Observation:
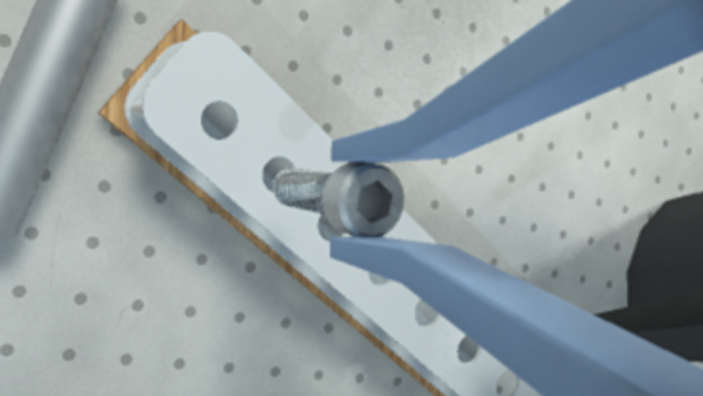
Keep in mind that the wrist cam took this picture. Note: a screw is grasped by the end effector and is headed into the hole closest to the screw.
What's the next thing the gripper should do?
Move the screw 2.7 mm up in the image and 6.9 mm away from the camera. Then guide it straight in.

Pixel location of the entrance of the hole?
(279, 175)

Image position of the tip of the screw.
(289, 186)

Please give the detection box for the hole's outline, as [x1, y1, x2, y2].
[262, 156, 296, 193]

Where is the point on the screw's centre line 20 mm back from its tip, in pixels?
(325, 193)

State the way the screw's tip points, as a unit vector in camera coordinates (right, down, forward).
[-0.45, -0.09, 0.89]

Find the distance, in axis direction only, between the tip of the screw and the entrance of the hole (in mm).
23.8

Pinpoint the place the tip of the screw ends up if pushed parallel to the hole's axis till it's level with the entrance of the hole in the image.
(255, 181)

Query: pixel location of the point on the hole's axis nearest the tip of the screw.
(315, 180)
